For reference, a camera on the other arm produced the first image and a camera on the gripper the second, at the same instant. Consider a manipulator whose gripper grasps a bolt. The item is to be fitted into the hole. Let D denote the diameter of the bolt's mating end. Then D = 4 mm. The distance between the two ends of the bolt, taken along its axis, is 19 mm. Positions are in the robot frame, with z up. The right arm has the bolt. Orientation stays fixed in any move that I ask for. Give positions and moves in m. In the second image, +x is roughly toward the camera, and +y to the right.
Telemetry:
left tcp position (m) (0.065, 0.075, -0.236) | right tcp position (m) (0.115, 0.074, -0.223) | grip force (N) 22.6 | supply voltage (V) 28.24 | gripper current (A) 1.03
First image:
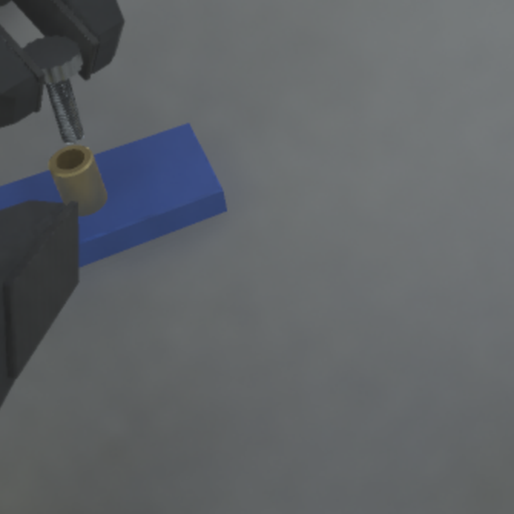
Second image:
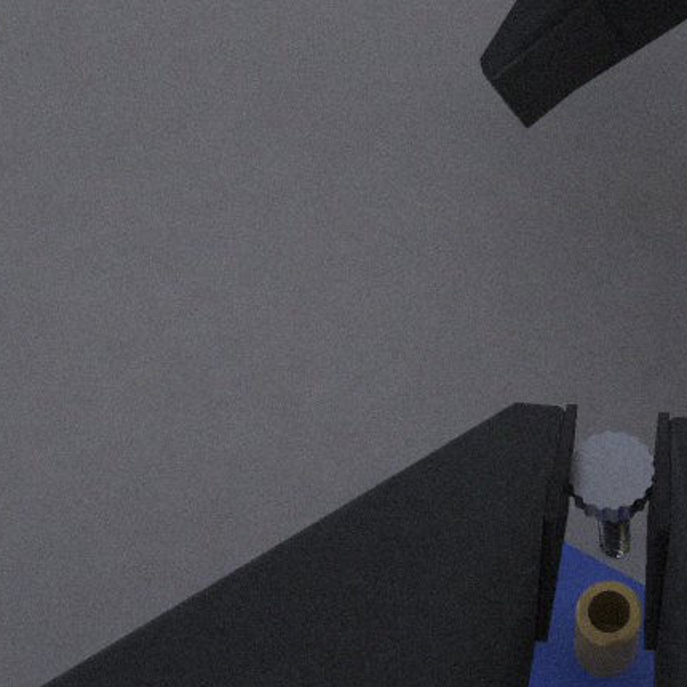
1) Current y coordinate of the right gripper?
0.074 m
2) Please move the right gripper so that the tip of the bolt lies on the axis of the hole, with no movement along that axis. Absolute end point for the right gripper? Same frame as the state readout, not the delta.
(0.120, 0.073, -0.223)
